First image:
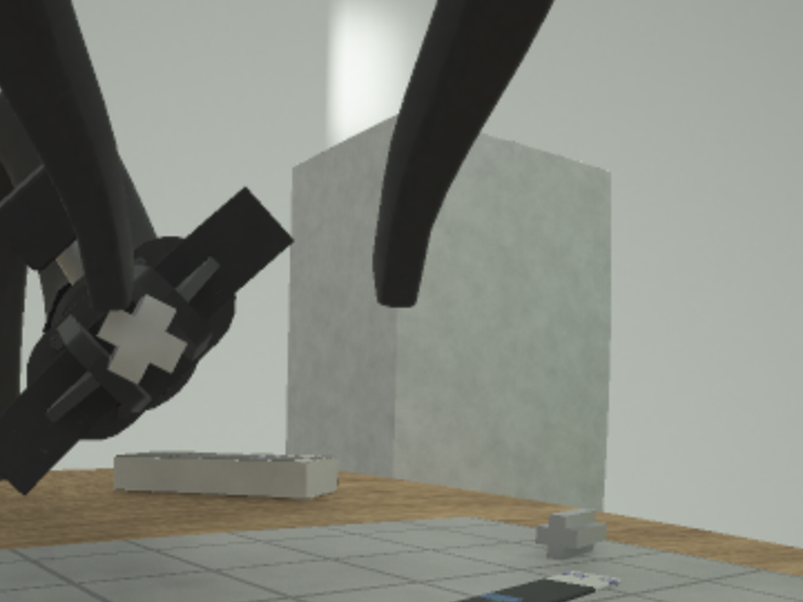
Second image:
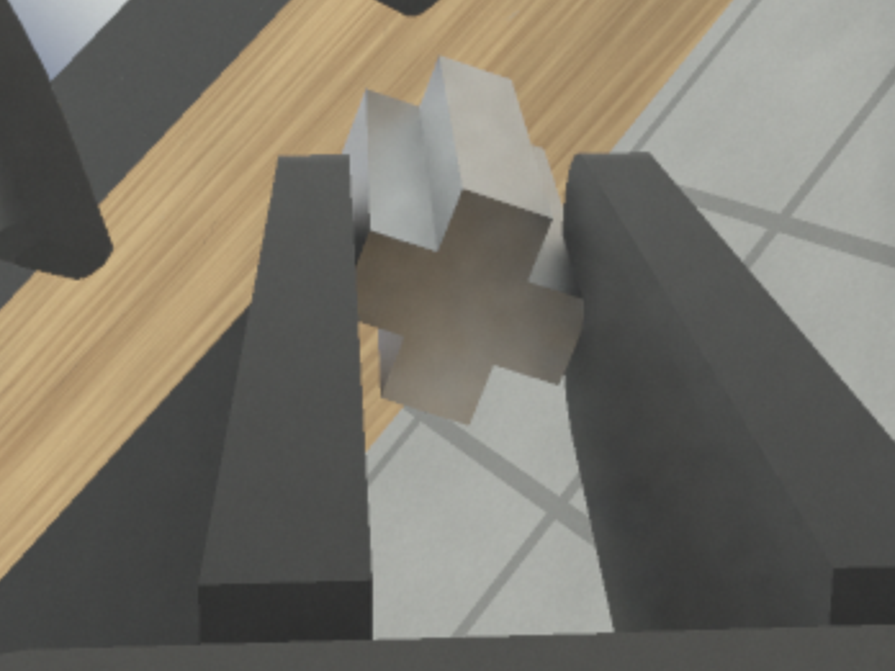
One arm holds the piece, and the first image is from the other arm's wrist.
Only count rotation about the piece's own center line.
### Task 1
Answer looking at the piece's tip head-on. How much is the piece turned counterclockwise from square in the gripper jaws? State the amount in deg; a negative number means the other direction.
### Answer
19.6

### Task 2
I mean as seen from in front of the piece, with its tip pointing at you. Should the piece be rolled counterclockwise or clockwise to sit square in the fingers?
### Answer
Clockwise
